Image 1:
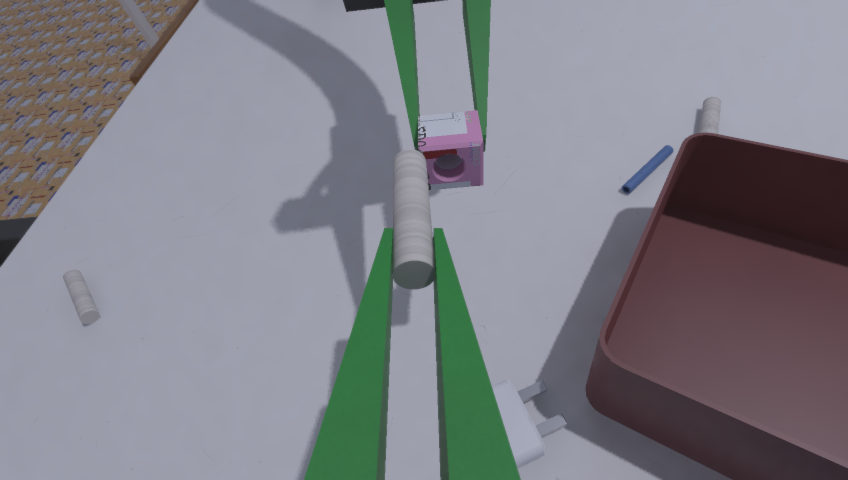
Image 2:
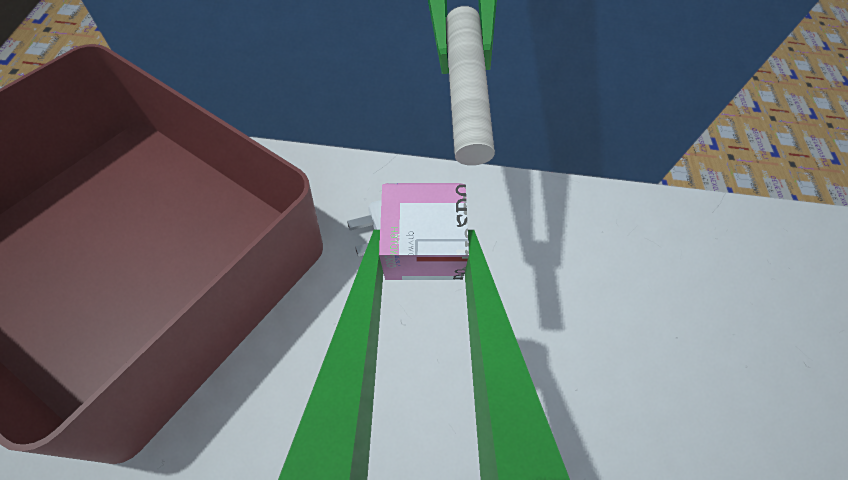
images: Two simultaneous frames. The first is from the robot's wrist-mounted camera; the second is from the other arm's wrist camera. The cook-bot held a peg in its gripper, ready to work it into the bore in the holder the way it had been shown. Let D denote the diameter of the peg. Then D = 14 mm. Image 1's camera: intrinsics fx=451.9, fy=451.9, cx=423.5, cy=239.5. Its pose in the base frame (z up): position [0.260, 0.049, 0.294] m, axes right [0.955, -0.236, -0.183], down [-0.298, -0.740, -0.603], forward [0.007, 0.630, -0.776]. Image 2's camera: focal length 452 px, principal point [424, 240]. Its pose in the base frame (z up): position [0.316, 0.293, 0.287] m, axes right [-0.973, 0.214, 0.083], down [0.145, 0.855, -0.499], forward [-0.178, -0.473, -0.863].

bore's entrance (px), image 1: [449, 168]
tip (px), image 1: [409, 163]
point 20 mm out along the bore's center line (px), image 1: [451, 196]
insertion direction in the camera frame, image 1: [-0.01, -0.71, 0.70]
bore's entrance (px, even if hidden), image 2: [427, 197]
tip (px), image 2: [474, 155]
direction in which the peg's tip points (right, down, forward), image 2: [0.03, 0.93, -0.37]
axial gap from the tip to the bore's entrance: 10.4 mm
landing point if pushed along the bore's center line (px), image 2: [476, 180]
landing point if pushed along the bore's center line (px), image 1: [409, 149]
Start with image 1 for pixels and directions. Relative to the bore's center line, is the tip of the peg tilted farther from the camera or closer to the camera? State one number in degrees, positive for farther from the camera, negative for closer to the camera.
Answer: 1.9
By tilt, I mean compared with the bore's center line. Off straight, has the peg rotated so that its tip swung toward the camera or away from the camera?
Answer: Away from the camera
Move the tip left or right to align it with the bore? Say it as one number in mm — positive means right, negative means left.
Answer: 17.3
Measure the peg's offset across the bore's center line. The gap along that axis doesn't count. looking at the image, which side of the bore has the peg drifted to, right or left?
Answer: left
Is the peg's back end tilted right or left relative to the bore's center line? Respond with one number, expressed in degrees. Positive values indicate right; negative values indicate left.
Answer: 1.9
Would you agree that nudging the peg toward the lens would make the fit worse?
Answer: Yes
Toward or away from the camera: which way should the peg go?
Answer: Away from the camera
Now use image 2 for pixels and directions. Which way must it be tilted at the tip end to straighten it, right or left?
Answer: left
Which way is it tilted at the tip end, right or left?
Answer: right
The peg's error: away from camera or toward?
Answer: Toward the camera.
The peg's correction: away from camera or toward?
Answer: Away from the camera.
